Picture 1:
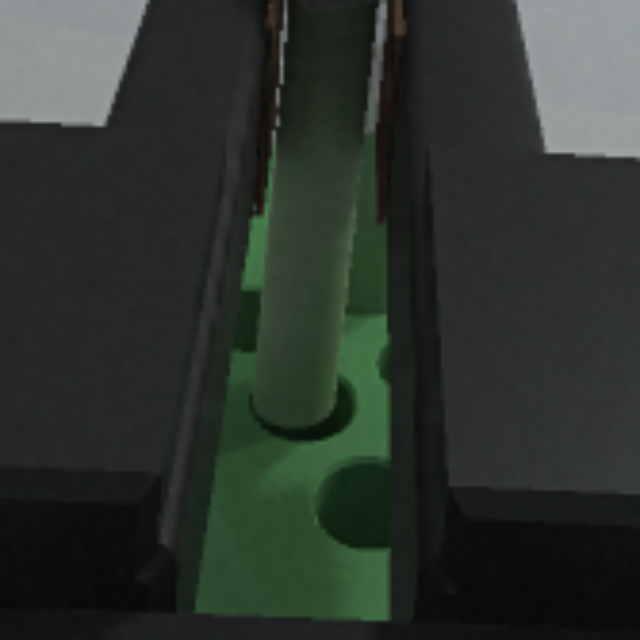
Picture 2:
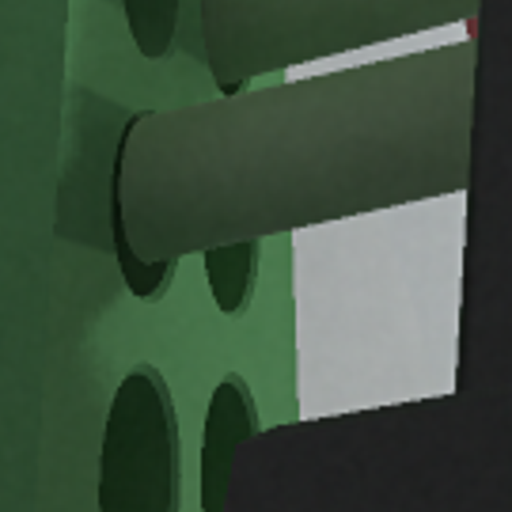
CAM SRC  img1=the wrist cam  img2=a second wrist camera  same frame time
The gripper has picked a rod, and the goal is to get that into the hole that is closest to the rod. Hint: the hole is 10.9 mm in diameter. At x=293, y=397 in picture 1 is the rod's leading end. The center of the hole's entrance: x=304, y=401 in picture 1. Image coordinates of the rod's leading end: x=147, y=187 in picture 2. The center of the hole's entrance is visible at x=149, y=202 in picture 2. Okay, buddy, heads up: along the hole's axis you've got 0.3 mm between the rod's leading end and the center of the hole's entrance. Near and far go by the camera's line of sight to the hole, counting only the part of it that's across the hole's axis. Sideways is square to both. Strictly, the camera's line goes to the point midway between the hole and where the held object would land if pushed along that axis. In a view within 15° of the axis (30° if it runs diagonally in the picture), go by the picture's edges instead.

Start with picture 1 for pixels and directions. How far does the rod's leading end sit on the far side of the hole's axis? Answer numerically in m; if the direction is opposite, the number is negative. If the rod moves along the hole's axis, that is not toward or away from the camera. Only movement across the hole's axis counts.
0.0003

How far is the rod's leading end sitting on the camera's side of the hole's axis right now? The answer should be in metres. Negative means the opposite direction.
-0.0003

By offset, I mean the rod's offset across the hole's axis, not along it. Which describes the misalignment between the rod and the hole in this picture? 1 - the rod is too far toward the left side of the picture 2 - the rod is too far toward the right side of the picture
1

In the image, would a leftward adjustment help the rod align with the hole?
No

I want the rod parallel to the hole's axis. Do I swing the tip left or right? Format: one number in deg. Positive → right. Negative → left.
1
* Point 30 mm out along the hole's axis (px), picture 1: x=323, y=151
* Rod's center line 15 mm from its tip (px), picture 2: x=344, y=141
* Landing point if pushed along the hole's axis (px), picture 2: x=144, y=188
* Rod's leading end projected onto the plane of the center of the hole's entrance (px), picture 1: x=293, y=399

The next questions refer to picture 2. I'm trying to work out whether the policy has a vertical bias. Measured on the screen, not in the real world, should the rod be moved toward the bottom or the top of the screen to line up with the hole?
Bottom

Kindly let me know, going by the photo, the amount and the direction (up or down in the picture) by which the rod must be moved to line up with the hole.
Down, 0.9 mm
